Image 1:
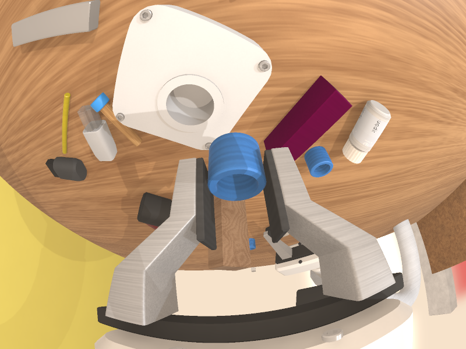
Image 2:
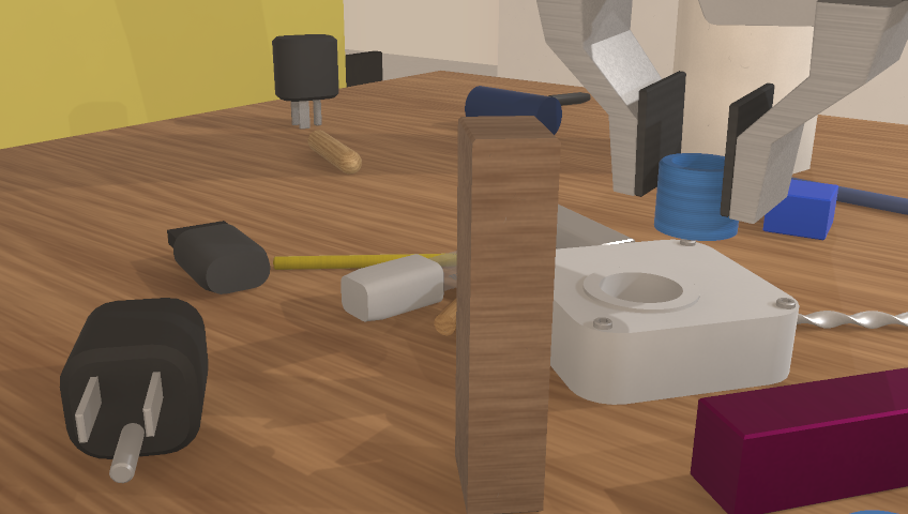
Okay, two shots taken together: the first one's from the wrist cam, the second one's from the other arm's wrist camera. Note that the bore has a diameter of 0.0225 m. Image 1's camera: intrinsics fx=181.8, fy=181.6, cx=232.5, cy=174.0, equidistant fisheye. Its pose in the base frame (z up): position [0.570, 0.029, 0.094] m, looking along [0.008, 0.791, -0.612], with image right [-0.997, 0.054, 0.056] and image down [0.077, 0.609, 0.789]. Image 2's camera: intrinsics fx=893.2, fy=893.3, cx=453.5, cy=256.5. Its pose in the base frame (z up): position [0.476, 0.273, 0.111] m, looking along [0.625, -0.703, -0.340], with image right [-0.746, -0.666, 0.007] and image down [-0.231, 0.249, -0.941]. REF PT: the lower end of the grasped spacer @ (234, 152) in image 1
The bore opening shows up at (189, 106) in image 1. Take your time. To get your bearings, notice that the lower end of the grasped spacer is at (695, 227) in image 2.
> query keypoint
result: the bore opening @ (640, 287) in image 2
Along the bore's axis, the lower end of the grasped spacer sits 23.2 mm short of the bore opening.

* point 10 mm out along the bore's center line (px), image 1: (186, 118)
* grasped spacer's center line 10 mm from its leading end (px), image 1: (236, 172)
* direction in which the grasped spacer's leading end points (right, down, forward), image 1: [-0.06, -0.79, 0.61]
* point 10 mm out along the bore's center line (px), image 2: (643, 252)
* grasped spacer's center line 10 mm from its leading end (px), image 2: (699, 188)
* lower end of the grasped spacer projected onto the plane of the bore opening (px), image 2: (686, 315)
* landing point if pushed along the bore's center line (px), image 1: (231, 118)
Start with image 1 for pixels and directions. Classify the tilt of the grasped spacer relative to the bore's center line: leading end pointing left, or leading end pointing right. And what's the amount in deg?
0 degrees
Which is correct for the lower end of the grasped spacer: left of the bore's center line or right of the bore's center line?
right
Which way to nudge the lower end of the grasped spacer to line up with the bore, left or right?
left
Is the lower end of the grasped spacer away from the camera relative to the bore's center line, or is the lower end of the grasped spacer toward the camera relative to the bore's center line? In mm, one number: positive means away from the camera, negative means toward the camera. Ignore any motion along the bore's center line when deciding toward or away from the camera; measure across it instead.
5.6
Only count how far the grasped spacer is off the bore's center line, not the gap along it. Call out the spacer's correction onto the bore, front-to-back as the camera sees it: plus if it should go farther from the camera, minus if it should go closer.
-5.6 mm
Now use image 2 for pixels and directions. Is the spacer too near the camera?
Yes
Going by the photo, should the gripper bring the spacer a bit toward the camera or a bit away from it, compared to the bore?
A bit away from the camera, 16.7 mm.
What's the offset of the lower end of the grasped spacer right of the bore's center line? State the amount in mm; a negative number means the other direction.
12.2
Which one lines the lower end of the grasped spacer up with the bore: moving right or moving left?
left
